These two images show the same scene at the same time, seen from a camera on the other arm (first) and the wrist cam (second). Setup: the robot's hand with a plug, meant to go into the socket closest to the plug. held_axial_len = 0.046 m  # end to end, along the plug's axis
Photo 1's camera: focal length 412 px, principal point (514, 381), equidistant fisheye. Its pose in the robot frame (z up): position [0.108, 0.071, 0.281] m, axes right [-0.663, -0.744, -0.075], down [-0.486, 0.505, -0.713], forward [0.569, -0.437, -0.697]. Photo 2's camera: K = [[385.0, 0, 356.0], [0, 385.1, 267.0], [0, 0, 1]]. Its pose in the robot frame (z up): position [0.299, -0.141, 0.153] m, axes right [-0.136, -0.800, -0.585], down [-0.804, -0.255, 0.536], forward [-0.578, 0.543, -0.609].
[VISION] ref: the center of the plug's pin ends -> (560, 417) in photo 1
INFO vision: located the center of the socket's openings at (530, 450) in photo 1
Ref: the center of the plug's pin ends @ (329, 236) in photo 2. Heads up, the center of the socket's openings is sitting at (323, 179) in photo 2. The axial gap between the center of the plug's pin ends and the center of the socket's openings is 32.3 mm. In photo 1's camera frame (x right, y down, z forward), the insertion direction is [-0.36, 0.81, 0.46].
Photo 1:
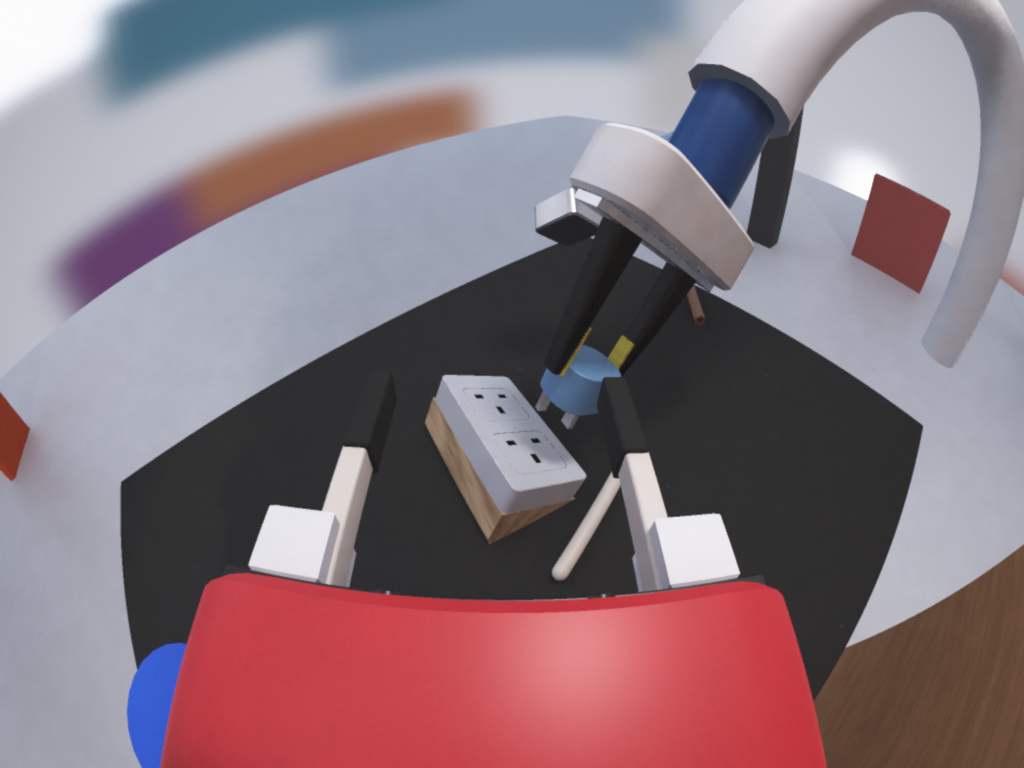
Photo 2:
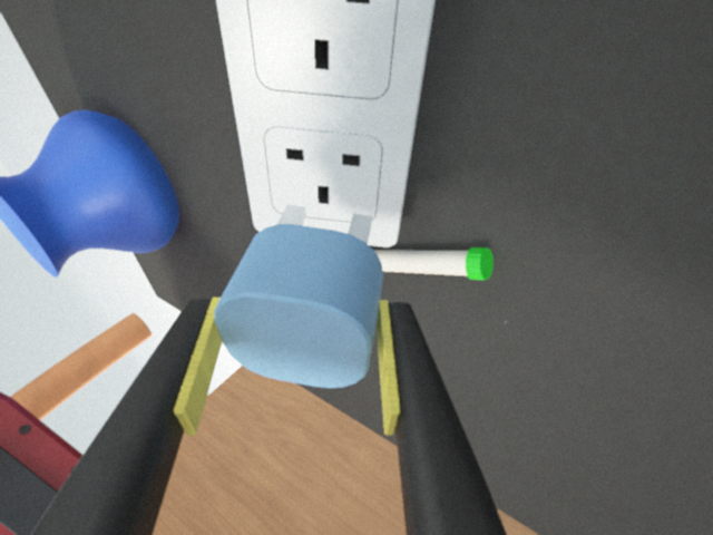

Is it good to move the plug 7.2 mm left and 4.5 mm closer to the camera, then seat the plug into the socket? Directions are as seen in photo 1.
Not yet. Swing the plug's rear end 3 degrees farther from the camera, pivoting on its tip. Then make that move, and guide it straight in.
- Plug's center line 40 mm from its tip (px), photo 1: (585, 369)
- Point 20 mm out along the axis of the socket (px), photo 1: (541, 429)
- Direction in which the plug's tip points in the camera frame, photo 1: [-0.33, 0.79, 0.51]
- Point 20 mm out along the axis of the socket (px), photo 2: (313, 207)
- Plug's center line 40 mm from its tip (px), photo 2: (298, 329)
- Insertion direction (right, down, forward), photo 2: [0.11, -0.68, 0.73]
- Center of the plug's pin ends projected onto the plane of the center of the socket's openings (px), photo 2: (342, 187)
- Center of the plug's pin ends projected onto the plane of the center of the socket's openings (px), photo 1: (541, 452)
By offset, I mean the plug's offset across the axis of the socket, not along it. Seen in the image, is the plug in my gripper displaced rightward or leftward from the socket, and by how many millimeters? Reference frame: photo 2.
Rightward, 8.4 mm
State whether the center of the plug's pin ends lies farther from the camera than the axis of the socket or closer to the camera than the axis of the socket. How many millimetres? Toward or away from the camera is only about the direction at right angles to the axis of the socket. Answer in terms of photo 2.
Farther, 0.6 mm
